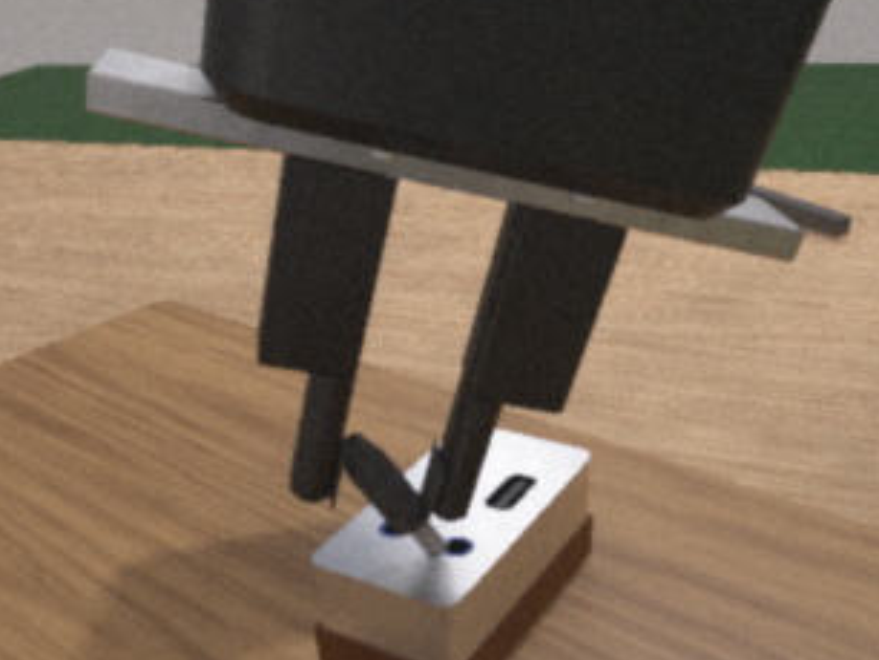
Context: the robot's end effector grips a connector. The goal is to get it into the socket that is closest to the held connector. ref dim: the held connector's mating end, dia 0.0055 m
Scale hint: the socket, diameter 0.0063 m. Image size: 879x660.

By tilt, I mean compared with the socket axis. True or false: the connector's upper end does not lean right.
true
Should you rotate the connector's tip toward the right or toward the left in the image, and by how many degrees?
Toward the left, 30°
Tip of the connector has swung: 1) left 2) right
2
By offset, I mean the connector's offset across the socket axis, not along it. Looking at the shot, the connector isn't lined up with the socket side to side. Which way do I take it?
Right
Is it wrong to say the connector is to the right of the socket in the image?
Yes
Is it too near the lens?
Yes
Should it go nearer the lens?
No
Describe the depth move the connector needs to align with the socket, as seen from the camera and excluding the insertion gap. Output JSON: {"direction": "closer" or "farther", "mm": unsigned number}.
{"direction": "farther", "mm": 3.1}
